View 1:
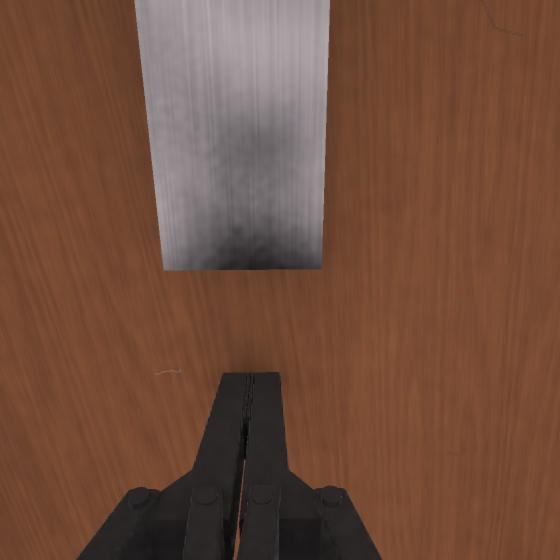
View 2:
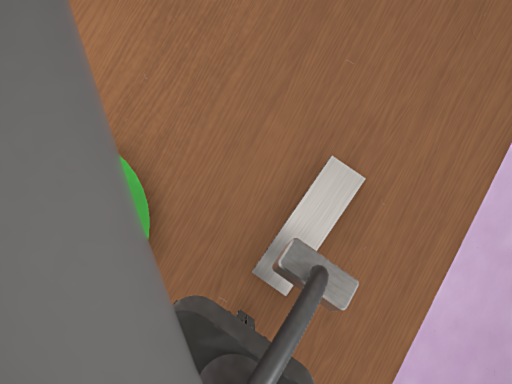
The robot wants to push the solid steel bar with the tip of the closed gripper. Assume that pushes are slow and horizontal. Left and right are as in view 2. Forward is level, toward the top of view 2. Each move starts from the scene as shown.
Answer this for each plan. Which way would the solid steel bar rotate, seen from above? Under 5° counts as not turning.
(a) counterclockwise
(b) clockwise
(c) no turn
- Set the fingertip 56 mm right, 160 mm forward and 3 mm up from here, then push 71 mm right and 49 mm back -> b
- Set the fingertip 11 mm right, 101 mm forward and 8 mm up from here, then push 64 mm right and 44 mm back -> a
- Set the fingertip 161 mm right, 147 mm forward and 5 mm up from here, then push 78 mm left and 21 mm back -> a
